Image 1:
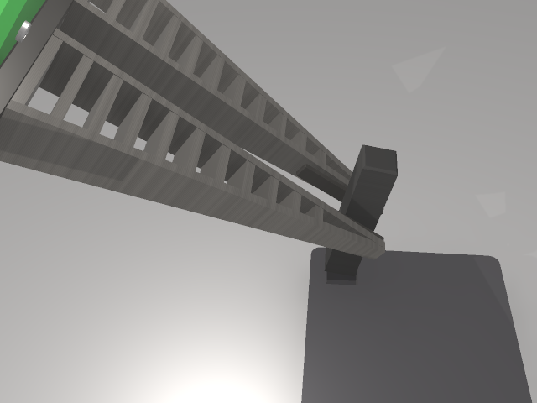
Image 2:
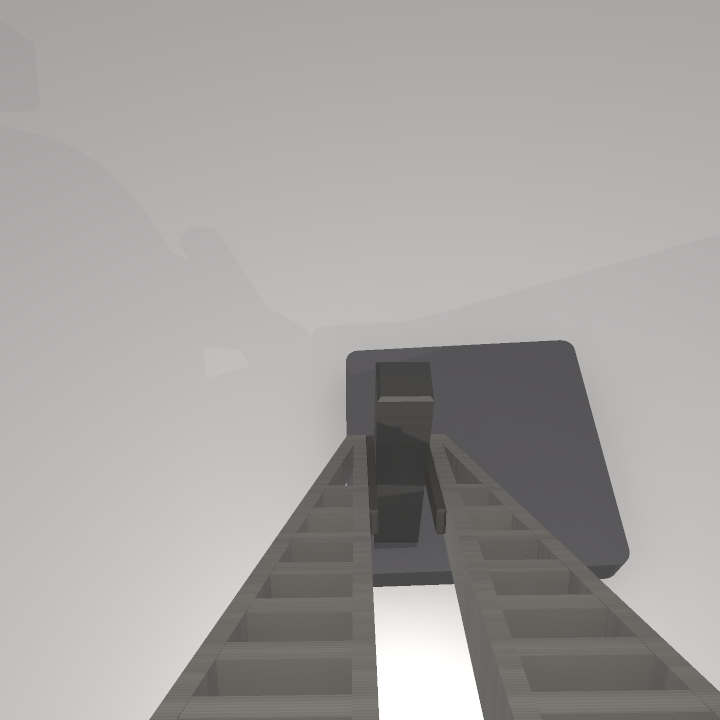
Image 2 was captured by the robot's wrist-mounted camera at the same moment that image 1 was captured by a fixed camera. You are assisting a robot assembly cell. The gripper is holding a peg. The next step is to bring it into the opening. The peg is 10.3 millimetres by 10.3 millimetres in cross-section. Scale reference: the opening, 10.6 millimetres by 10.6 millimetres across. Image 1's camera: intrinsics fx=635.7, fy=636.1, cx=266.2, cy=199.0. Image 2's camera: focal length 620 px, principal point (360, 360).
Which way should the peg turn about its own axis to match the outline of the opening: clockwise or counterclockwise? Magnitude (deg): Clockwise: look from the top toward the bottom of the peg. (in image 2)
0.0 deg
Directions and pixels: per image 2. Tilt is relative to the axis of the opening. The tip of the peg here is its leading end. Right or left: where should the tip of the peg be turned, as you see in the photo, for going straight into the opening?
right
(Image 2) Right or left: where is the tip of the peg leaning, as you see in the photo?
left
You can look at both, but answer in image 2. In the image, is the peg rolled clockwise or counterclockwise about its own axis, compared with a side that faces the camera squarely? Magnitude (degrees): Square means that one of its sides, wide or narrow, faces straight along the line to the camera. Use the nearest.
counterclockwise, 6.2 deg
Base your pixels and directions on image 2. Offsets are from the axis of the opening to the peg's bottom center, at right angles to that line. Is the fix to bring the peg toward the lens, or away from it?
Away from the lens, 1.3 mm.
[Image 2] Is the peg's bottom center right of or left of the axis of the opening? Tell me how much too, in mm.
0.0 mm
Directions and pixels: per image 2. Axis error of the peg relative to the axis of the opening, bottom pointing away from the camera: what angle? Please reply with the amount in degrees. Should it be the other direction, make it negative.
-11.1
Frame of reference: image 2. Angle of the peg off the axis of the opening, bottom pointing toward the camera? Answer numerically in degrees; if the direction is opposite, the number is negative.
+11.1
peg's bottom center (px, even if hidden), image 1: (339, 263)
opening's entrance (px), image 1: (342, 272)
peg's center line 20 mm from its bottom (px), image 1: (354, 225)
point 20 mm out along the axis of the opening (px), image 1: (345, 231)
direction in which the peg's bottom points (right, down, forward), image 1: [-0.16, 0.68, 0.72]
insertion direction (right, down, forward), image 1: [0.03, 0.74, 0.67]
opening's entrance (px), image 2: (394, 526)
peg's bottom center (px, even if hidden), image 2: (394, 524)
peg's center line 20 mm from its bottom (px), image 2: (398, 474)
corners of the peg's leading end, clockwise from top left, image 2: (375, 508), (412, 508), (414, 541), (376, 541)
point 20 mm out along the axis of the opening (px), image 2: (393, 494)
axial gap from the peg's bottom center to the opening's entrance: 4.9 mm
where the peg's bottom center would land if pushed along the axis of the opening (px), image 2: (395, 531)
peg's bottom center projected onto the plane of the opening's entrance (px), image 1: (338, 272)
